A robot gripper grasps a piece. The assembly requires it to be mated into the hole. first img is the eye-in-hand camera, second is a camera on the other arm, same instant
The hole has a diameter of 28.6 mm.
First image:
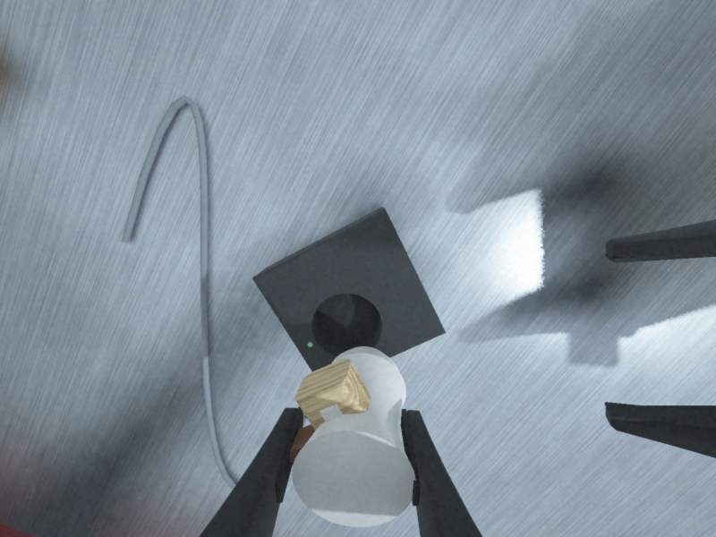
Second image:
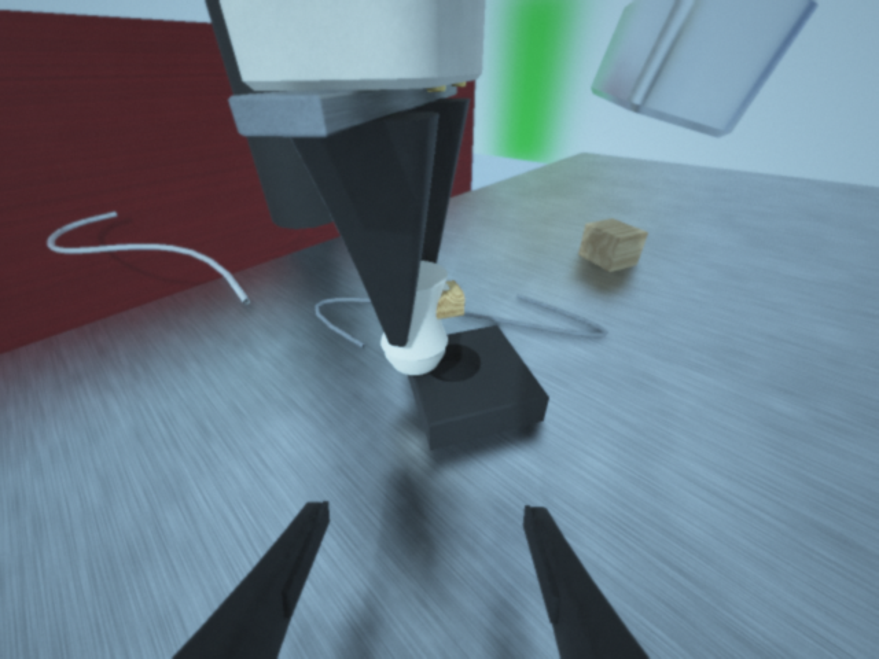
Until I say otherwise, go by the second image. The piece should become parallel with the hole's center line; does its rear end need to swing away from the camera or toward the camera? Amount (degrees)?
toward, 4°

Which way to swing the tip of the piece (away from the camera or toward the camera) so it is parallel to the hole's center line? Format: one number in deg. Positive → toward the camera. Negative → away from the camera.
-4

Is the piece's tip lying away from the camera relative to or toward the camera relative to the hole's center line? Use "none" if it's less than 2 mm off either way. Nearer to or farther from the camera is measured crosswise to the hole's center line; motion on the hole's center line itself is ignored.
toward

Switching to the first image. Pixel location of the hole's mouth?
[346, 326]

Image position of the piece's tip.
[364, 370]

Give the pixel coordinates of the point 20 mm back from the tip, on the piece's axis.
[360, 407]

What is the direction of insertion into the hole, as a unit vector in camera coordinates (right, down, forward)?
[0.01, -0.25, 0.97]

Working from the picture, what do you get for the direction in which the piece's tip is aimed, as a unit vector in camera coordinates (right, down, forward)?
[0.07, -0.26, 0.96]

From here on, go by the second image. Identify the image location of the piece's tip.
[415, 360]

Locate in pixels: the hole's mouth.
[452, 361]

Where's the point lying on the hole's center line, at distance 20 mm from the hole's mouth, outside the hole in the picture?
[452, 329]

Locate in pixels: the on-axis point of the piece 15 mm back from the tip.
[414, 334]

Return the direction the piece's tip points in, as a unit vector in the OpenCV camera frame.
[0.01, 0.84, 0.55]

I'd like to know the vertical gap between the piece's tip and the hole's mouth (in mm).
4.7 mm

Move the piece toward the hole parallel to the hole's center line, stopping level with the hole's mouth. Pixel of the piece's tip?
[416, 367]

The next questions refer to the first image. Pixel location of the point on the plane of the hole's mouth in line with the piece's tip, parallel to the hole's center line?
[364, 363]
